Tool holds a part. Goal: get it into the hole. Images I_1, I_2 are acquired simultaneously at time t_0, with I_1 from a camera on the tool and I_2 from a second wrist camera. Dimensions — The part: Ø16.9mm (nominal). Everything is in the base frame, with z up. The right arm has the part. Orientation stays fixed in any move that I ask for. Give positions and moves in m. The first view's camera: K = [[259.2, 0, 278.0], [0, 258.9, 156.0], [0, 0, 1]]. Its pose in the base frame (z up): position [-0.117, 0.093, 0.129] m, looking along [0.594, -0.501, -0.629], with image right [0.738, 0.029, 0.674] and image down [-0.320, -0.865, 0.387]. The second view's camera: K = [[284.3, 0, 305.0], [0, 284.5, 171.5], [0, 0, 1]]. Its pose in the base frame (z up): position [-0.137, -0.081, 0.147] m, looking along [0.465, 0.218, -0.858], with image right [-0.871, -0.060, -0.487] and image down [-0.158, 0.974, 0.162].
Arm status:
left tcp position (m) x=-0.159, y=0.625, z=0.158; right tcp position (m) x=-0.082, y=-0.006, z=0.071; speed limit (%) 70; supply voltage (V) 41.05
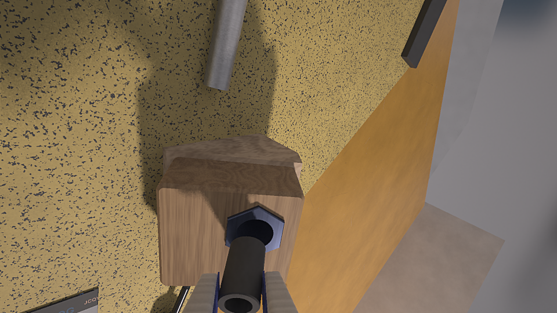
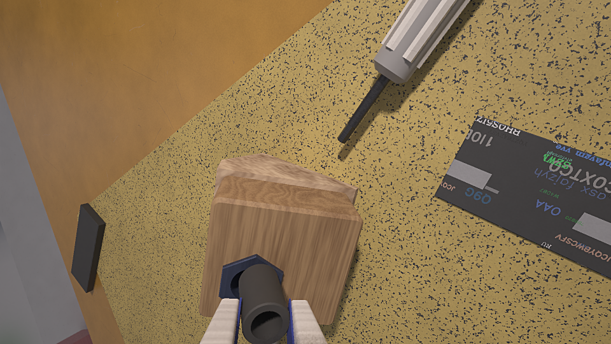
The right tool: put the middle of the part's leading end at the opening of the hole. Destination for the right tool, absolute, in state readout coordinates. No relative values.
x=-0.077, y=-0.001, z=0.070

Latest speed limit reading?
70%
